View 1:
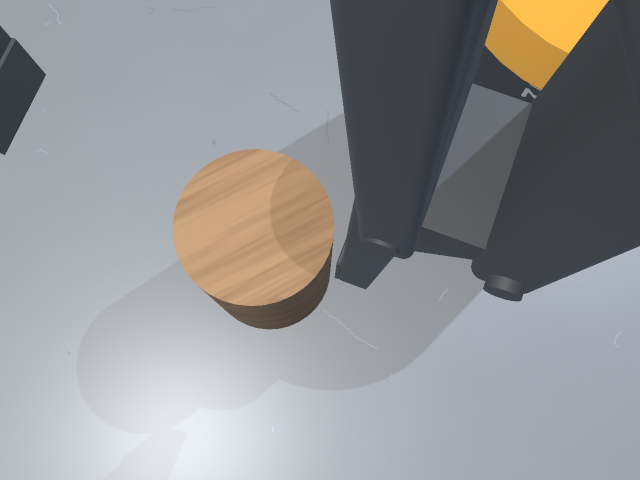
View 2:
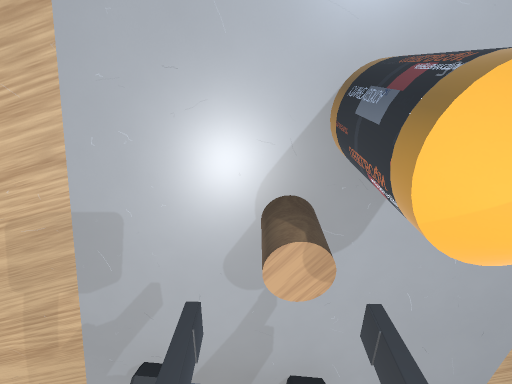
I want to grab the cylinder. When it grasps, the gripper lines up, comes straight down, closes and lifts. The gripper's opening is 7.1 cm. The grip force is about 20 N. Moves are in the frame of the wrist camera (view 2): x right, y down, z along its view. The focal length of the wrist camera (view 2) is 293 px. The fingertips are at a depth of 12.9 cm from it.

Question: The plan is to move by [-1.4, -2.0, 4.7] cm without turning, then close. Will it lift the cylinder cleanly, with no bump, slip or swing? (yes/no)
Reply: no
